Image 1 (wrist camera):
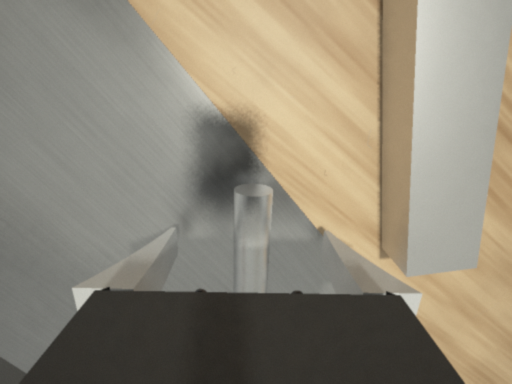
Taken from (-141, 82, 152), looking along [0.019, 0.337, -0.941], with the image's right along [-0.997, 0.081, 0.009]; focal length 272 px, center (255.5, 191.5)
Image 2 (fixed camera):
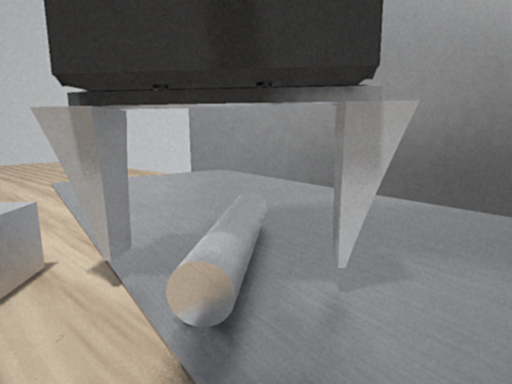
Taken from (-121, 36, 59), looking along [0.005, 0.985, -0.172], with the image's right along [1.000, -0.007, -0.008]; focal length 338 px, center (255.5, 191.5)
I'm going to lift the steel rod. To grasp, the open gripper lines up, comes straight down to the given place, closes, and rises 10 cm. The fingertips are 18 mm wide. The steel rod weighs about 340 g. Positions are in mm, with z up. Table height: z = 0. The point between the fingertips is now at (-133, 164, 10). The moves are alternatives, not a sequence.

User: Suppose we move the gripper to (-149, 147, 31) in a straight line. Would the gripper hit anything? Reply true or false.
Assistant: false

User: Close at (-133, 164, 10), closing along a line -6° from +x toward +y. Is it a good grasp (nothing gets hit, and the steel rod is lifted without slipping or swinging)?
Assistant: Yes

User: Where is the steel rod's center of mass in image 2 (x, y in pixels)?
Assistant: (234, 234)

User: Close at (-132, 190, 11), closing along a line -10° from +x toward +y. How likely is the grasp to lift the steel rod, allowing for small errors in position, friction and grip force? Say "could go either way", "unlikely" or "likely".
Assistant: likely

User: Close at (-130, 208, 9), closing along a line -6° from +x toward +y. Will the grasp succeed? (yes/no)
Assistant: yes

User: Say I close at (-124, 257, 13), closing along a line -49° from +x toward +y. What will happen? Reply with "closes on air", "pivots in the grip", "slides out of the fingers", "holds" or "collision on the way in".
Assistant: slides out of the fingers
